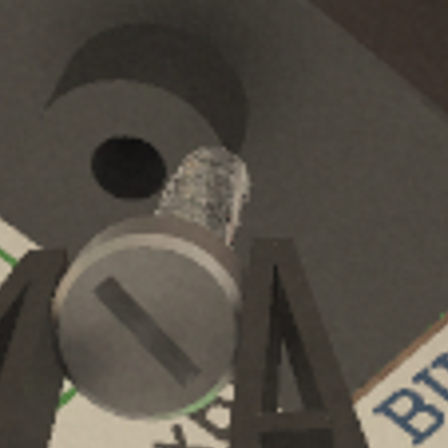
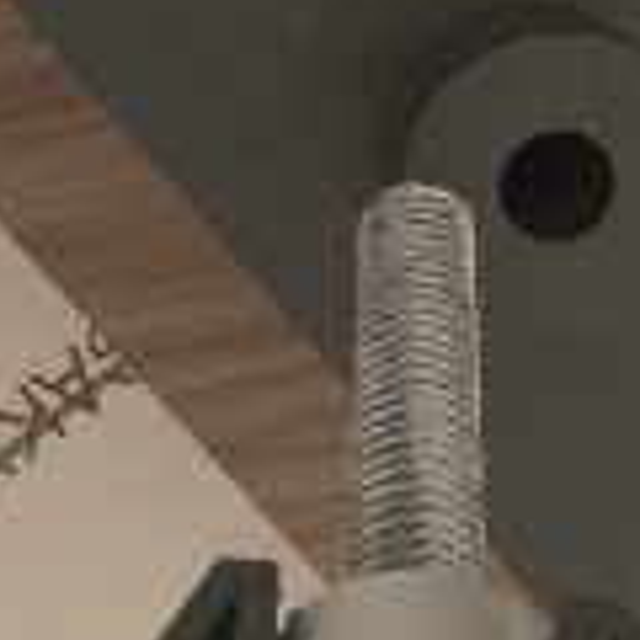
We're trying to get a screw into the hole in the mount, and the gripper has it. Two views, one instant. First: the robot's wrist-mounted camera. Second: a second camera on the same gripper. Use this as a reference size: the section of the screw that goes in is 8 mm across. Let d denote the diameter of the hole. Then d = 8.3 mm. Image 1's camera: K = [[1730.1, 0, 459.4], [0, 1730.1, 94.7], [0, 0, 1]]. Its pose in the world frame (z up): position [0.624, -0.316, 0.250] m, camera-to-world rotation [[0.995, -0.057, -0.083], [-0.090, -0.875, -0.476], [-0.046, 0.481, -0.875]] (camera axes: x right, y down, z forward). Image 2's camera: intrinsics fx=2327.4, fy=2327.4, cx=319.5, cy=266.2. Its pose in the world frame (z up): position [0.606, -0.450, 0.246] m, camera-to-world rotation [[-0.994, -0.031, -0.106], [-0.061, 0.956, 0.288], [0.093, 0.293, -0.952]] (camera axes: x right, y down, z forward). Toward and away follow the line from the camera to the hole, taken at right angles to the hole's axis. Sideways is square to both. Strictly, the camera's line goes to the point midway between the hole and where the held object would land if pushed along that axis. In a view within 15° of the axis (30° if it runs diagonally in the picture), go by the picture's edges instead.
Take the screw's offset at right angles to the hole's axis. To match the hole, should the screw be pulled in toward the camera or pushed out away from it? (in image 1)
Pushed out

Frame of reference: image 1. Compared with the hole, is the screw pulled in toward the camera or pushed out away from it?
Pulled in

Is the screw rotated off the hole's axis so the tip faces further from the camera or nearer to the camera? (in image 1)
further
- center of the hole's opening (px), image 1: (128, 168)
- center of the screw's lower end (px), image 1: (213, 182)
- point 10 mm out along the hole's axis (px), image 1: (108, 218)
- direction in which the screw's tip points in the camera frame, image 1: [-0.04, -0.18, 0.98]
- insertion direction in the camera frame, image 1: [0.05, -0.48, 0.88]
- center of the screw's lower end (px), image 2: (416, 229)
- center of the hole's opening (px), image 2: (557, 187)
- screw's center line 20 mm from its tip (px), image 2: (415, 412)
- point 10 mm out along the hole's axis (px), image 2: (586, 226)
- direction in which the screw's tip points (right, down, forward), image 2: [0.04, -0.56, 0.83]
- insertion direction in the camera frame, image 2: [-0.09, -0.29, 0.95]
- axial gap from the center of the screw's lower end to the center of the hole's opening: 6.5 mm
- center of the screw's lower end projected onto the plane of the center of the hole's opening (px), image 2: (403, 203)
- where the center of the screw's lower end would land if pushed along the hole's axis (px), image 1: (223, 150)

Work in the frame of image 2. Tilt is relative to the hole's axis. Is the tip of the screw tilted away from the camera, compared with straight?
No
